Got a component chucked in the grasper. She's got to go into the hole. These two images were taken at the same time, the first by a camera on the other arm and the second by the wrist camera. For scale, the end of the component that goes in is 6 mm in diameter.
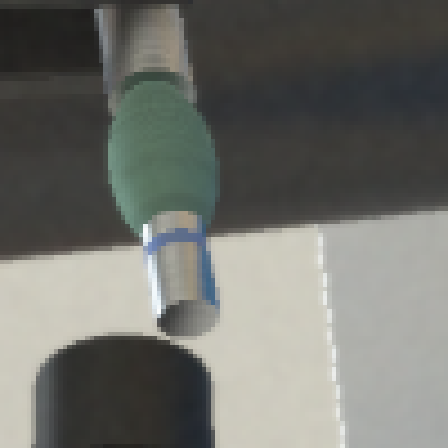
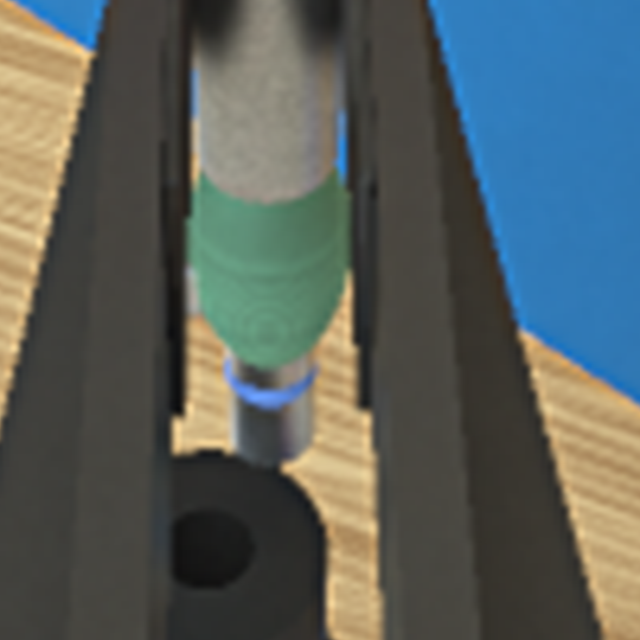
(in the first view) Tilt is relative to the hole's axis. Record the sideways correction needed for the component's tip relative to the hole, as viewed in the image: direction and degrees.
Left, 6.1°

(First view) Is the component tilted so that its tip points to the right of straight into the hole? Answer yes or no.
yes

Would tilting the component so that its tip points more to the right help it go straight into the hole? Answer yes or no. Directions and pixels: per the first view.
no

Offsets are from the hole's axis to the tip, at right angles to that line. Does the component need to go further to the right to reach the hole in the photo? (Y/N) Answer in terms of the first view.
N

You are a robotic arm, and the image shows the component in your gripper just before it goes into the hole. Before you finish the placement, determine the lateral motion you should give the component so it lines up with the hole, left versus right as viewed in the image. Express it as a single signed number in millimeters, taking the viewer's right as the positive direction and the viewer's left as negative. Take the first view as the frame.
-6.0 mm

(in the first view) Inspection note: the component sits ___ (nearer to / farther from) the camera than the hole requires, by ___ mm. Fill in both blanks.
Nearer to, 3.6 mm

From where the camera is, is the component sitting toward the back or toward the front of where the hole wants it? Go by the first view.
front
